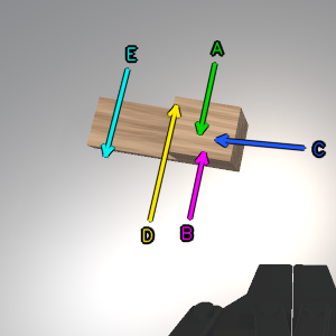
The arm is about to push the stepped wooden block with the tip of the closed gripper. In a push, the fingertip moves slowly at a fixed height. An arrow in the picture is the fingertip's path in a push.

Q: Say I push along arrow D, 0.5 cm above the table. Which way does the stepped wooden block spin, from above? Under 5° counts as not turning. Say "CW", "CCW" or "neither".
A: CW
